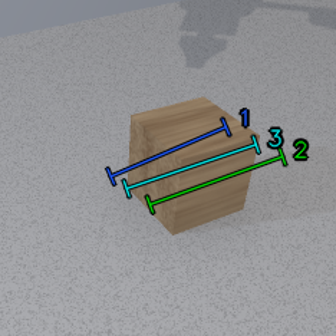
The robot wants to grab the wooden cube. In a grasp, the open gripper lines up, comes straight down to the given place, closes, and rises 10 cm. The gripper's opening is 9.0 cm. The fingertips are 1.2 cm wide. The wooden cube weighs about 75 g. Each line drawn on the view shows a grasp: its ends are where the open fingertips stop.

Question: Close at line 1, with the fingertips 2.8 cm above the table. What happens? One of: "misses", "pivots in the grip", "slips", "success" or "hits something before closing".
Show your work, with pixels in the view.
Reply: Open fingertips: (110, 176) and (225, 127)
Way in: clear.
The fingers overlap it by 2.2 cm from their tips.
Width at the pads: 5.1 cm
Once gripped, the pads press on it about 5° from head-on.
Weight: about 75 g
Center of mass: (188, 163), 1.3 cm horizontally from the middle of where it's gripped
The pads can hold that.
Answer: success
